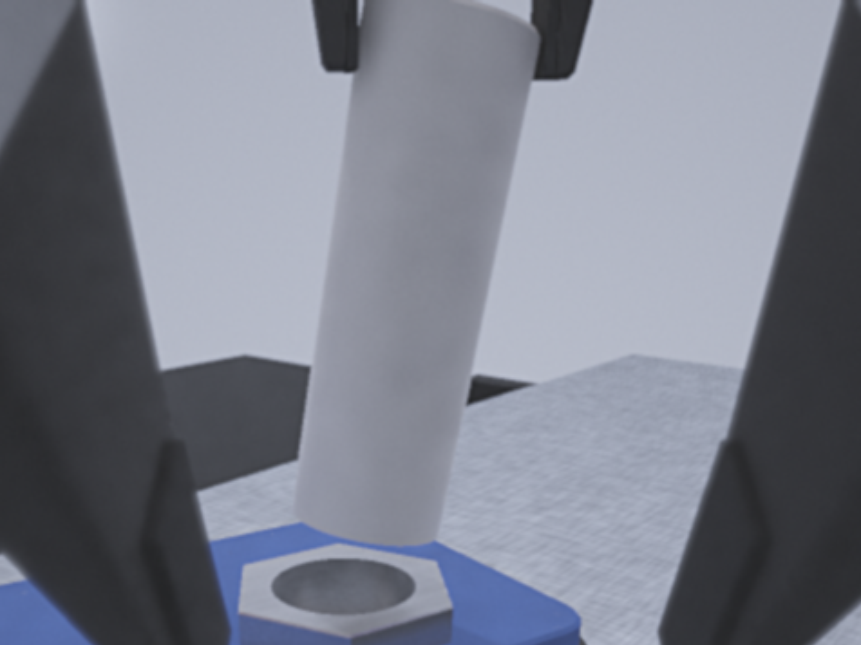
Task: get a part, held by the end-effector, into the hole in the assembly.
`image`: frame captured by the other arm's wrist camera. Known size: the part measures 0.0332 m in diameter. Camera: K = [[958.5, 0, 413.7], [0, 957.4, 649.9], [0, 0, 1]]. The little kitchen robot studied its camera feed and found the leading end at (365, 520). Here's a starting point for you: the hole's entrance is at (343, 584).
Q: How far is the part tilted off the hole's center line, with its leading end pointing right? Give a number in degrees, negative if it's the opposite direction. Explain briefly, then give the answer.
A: Leading end at (365, 520)
50 mm back along its center line: (406, 285)
If it were straight, that would be at (366, 282)
The difference has a component of 40.5 px right
At about 4.97 px/mm, that's 40.5 / 4.97 = 8.1 mm
Its top leans asin(8.1 / 50) = 9° that way, so its leading end points left
So: -9

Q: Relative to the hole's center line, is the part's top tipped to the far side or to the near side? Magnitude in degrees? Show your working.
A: If it were straight, the part would be seen about 71° from end-on
It's seen about 74° from end-on
Its top leans 74 - 71 = 3° to the far side, so its leading end points to the near side
So: 3° to the far side

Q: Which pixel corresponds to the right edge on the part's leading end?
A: (438, 532)

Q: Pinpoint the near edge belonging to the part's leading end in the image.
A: (367, 543)

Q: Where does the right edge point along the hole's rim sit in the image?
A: (416, 584)

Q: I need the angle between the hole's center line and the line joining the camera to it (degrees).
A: 67

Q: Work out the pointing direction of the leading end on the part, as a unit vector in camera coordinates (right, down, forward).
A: [-0.18, 0.90, 0.39]

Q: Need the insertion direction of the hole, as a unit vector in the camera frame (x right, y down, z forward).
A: [-0.02, 0.89, 0.45]

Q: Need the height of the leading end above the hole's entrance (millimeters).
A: 15.8

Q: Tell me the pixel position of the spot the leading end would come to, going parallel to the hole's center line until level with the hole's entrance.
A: (365, 585)

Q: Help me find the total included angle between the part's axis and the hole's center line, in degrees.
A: 10
